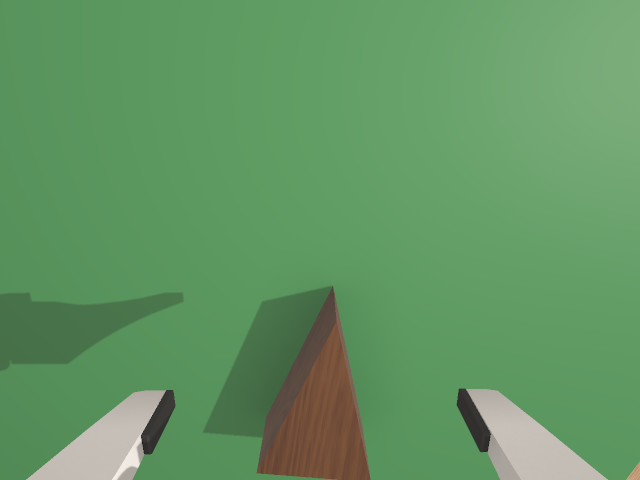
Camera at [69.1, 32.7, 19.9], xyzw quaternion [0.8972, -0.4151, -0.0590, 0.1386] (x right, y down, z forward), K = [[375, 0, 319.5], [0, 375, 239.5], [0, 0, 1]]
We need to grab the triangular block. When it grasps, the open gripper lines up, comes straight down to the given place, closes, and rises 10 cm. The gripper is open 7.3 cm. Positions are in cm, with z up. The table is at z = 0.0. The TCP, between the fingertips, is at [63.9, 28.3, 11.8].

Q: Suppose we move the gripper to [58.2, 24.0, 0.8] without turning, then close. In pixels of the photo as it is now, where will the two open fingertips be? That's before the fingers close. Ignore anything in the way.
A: [248, 367] and [371, 366]

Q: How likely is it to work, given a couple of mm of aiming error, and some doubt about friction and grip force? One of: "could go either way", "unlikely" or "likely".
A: likely
